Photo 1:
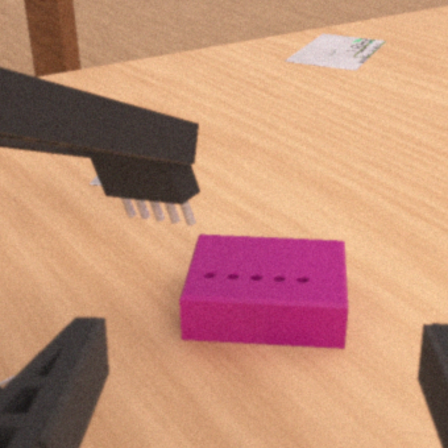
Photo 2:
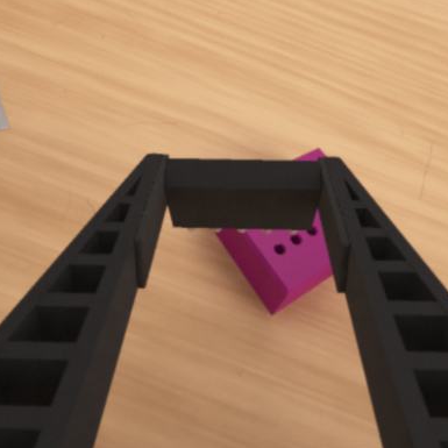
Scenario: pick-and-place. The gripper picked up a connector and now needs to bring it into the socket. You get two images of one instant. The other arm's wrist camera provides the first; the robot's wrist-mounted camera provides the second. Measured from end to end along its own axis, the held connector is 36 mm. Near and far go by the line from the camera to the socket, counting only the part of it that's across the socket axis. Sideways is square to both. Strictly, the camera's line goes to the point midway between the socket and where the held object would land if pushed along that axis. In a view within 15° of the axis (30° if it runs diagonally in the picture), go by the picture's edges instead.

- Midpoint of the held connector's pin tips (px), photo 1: (160, 219)
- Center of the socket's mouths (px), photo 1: (255, 276)
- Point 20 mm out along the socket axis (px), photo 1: (256, 225)
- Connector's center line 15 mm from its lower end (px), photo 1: (145, 180)
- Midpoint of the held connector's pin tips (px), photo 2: (241, 228)
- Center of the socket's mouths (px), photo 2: (311, 230)
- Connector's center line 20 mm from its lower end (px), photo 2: (242, 200)
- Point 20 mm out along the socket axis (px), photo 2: (332, 200)
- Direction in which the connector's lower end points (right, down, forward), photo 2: [0.01, 0.59, 0.81]
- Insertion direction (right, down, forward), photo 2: [-0.25, 0.68, 0.69]
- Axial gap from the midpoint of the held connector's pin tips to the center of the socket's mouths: 17 mm
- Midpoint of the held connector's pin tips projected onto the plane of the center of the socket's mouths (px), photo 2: (229, 253)
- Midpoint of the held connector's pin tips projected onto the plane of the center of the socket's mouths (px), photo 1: (163, 261)
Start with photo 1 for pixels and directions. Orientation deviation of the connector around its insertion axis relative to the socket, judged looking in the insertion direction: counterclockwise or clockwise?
clockwise
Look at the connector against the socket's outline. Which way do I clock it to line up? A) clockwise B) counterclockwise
B
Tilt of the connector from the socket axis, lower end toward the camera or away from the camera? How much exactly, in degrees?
5° toward
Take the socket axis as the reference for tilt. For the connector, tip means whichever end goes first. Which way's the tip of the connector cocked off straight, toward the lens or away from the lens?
Toward
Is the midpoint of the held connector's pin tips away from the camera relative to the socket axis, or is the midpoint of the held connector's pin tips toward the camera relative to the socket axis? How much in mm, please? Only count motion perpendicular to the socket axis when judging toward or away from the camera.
12 mm away
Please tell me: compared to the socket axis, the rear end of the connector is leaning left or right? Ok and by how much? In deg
16° left
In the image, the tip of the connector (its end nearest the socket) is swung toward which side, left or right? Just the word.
right
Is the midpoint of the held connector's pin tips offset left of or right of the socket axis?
Left
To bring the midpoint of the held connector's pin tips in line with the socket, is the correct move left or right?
Right
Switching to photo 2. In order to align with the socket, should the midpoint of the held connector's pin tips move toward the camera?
No
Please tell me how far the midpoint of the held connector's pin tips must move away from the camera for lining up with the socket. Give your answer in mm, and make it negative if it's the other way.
28
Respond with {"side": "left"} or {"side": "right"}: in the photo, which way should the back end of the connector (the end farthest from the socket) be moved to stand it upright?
{"side": "right"}
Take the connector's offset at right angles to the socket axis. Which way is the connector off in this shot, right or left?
It's off to the left.
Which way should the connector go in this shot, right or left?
It should go right.
